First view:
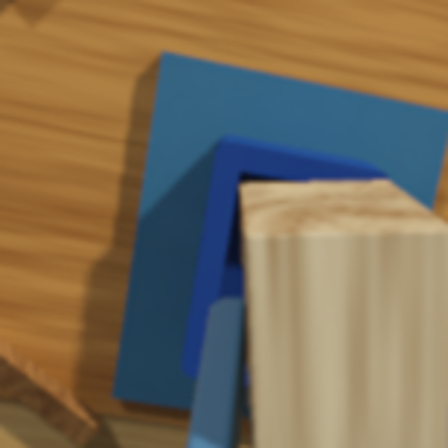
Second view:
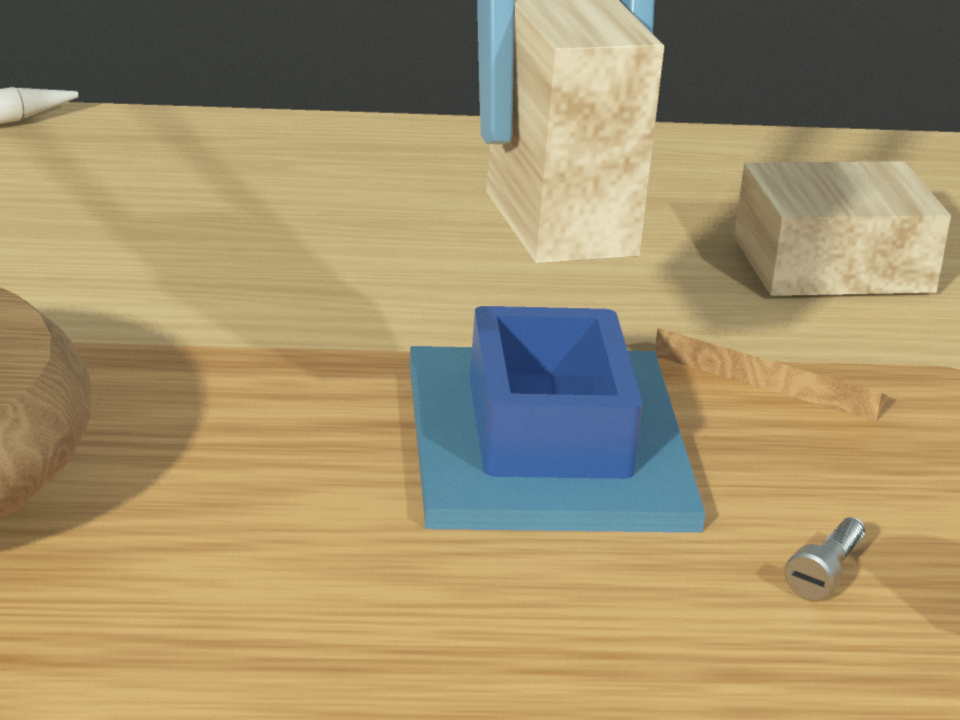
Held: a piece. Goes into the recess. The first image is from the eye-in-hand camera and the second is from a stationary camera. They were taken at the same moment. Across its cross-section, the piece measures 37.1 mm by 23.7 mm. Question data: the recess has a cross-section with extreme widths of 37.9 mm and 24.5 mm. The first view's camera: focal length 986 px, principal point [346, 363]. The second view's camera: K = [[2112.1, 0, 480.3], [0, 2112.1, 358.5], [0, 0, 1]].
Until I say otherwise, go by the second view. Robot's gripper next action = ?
Turn the piece 12° clockwise, as seen from its back end. Move the piece 0.16 cm right and 0.53 cm farther from the camera. Then guide it straight in.
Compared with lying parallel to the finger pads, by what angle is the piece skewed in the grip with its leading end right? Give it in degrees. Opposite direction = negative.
6
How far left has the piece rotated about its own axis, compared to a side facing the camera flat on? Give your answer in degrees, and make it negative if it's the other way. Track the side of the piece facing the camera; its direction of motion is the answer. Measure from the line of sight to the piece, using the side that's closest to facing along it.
-21
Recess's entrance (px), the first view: [284, 276]
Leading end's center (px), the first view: [316, 295]
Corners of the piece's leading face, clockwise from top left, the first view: [240, 183], [388, 180], [387, 397], [249, 404]
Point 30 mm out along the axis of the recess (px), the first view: [295, 313]
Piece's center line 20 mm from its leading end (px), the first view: [328, 325]
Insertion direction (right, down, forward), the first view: [-0.12, -0.29, 0.95]
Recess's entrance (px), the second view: [555, 354]
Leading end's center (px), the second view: [560, 223]
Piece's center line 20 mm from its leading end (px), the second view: [568, 141]
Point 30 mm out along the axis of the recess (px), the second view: [566, 238]
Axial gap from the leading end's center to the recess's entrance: 3.58 cm
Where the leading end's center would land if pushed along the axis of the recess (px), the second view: [547, 364]
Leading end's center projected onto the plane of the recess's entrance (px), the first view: [300, 254]
